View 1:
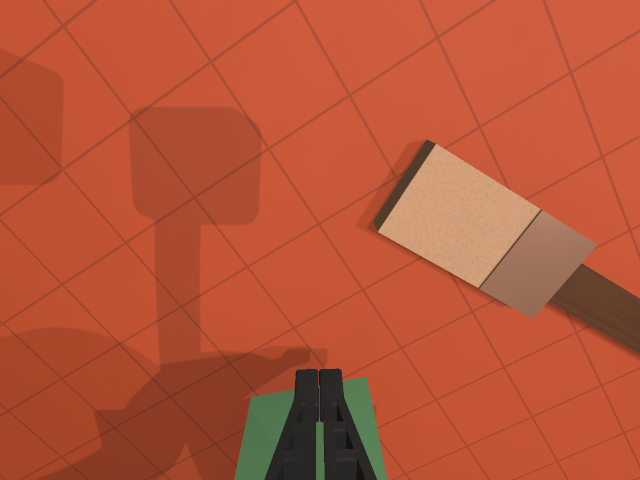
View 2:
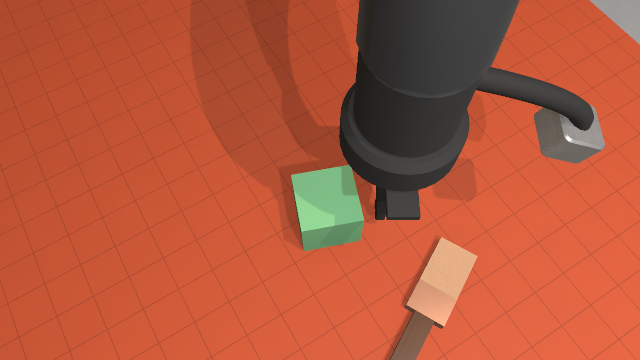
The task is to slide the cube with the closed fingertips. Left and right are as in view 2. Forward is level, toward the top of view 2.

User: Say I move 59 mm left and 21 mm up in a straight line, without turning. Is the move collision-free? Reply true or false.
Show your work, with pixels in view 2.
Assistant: Path of the gripper's tip: (379, 211) to (314, 201)
Height above the table: 21 mm to 42 mm
After 15 mm, a finger hits the cube at (361, 208).
Answer: false
